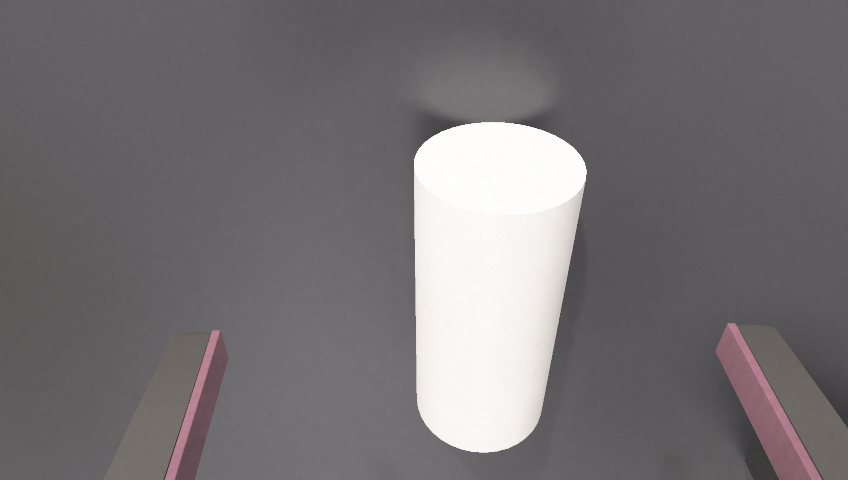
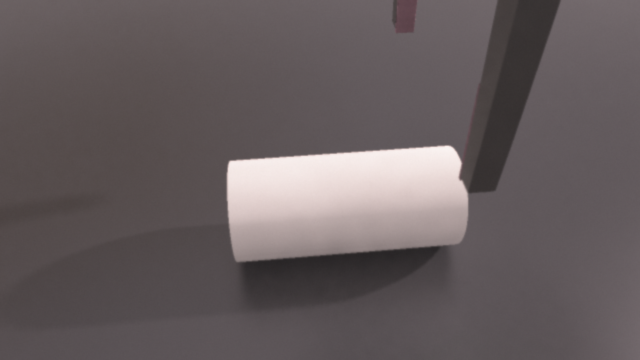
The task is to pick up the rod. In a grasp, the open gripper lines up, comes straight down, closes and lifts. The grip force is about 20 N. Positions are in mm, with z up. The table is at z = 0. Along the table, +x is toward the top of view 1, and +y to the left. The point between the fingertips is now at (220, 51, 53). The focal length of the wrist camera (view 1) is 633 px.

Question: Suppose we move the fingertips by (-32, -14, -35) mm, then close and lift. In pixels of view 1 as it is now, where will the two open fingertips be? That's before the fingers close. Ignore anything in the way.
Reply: (346, 318) and (680, 314)

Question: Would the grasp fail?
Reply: No
